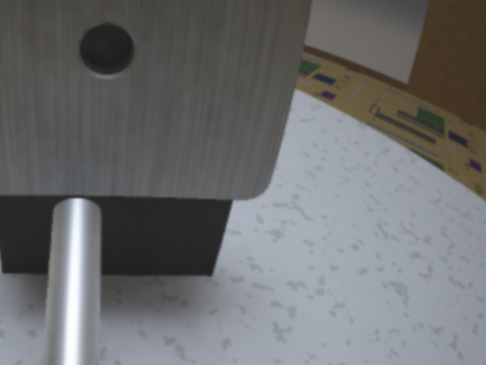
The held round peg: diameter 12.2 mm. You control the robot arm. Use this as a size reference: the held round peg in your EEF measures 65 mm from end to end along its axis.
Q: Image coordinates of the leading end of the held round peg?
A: (77,213)
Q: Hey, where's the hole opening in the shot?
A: (107,50)
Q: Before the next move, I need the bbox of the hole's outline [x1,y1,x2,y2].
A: [79, 24, 134, 76]
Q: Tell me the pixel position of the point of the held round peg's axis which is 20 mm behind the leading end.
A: (74,283)
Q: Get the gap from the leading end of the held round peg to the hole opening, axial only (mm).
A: 15.0
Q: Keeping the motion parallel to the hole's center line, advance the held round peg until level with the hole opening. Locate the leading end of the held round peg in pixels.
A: (77,181)
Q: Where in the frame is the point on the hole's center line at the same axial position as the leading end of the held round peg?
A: (110,69)
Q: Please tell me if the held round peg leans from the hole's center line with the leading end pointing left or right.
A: Right
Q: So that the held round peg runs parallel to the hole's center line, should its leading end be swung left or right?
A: Left
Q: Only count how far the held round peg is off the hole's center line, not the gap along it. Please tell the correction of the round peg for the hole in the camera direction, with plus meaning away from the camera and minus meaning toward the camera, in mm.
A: -37.5 mm
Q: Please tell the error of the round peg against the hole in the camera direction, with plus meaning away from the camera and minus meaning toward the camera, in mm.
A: +37.5 mm
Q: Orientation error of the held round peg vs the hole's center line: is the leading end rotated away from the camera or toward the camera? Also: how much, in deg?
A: 17° toward
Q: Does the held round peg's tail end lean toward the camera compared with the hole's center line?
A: No
